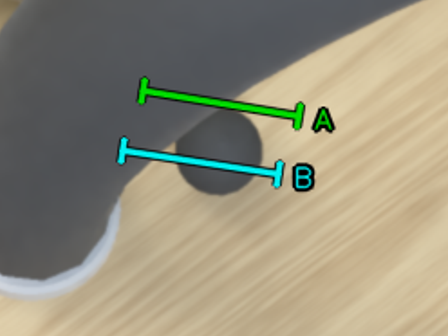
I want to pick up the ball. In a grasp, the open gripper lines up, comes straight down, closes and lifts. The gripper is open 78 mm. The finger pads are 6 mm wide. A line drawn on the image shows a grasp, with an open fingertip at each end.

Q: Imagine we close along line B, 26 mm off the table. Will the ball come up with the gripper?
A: Yes.
